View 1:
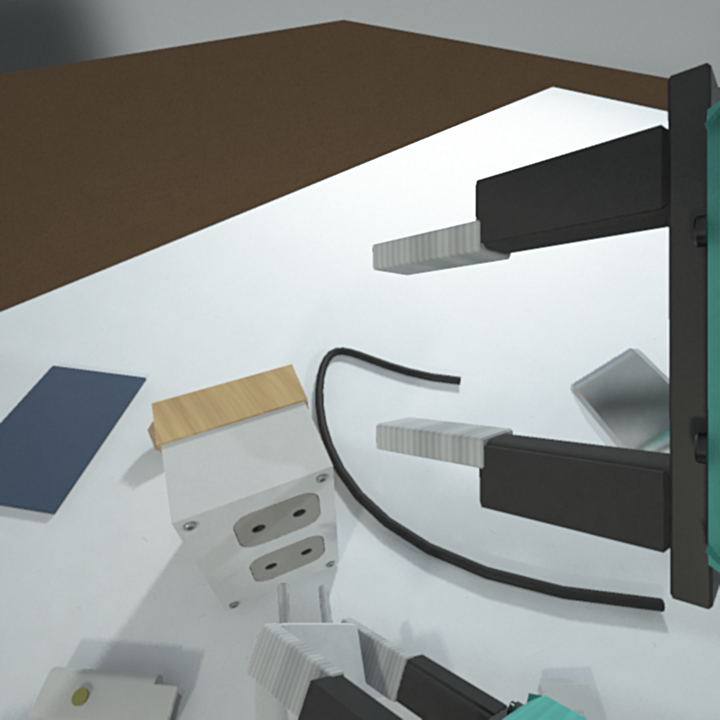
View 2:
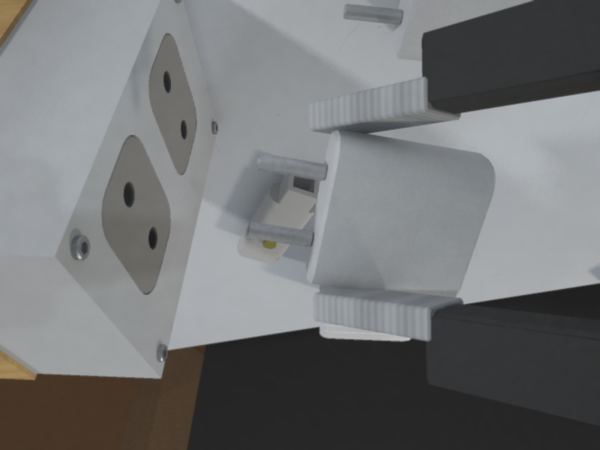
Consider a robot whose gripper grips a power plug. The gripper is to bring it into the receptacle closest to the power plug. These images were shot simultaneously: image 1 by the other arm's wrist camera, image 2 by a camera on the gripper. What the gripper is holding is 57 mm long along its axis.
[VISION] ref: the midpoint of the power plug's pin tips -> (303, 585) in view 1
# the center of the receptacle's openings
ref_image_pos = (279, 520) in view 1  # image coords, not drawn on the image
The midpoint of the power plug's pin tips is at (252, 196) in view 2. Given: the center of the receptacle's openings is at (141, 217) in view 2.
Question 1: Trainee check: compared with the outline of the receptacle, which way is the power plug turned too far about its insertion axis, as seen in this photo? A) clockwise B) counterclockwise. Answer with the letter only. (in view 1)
A

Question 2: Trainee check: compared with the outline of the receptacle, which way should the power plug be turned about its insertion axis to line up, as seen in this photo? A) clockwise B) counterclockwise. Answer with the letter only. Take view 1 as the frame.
B

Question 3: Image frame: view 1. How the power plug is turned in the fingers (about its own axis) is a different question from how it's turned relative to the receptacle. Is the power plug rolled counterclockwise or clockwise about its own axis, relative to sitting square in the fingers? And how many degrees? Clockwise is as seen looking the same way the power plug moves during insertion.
counterclockwise, 22 deg

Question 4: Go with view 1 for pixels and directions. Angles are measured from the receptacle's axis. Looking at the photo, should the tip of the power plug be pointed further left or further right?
It should be pointed further left.

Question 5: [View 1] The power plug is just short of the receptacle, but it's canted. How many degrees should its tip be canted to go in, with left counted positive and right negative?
+13°

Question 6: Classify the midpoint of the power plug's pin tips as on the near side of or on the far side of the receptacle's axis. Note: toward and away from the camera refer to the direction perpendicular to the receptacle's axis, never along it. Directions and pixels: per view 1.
far side

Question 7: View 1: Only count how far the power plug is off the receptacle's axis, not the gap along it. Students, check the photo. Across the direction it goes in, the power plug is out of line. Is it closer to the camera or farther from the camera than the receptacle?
Farther

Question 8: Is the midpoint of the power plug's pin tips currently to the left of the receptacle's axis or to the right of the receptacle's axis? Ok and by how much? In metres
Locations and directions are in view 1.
right, 0.0016 m

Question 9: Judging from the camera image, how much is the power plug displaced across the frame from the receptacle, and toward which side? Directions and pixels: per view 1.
1.6 mm toward the right
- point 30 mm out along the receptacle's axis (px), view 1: (299, 584)
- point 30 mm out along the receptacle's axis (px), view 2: (255, 218)
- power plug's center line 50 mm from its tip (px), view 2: (438, 225)
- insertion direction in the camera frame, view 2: [-1.00, -0.01, 0.09]
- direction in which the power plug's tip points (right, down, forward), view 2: [-0.98, -0.15, -0.08]
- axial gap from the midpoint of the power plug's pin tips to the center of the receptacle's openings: 0.0288 m
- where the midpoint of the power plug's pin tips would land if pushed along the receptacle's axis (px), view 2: (145, 195)
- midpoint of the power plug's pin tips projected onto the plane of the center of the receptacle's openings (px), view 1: (284, 525)

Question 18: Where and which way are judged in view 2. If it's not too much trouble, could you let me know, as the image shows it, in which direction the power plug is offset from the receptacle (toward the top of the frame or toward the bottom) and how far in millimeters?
Toward the top of the frame, 5.8 mm

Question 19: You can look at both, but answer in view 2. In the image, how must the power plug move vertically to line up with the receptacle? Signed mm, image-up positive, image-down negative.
-5.8 mm
